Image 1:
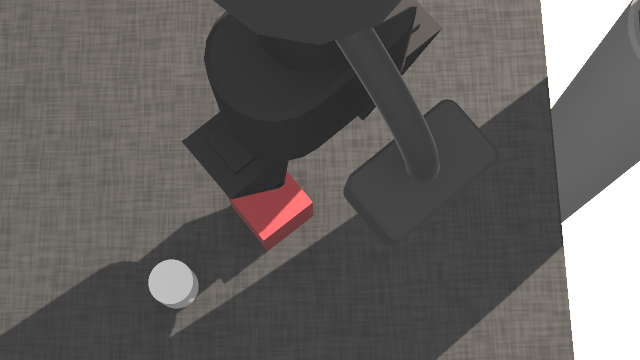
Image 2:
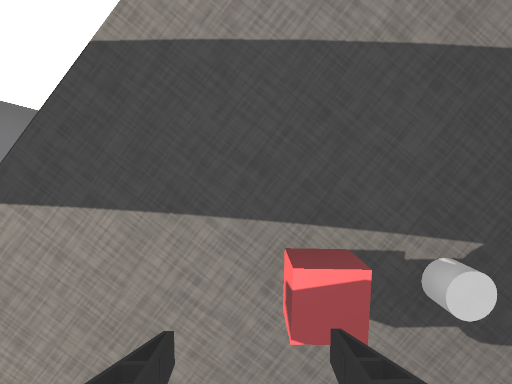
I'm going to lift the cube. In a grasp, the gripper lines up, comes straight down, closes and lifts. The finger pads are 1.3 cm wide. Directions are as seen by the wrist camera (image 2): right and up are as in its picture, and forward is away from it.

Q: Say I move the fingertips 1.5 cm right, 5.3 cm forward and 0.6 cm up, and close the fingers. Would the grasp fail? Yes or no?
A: Yes
